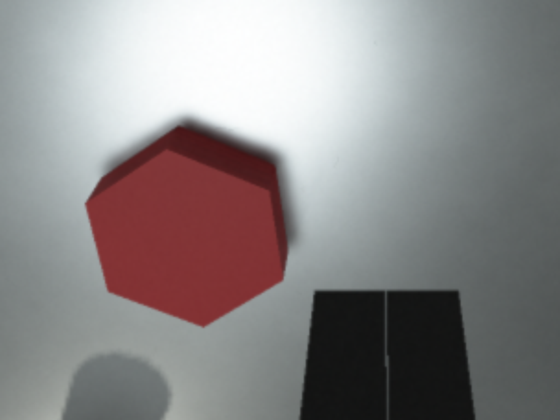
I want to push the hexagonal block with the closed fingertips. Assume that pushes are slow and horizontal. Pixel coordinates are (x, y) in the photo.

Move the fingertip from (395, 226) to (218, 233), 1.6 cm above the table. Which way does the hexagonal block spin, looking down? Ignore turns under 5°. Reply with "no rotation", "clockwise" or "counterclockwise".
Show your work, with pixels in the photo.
In the photo, it goes mostly left.
The center of mass is at (191, 228). Projected to the push's height, it's at (188, 234).
The push's line passes through the center of mass.
Pushing left, through the center of mass, slides it with almost no turn.
Answer: no rotation
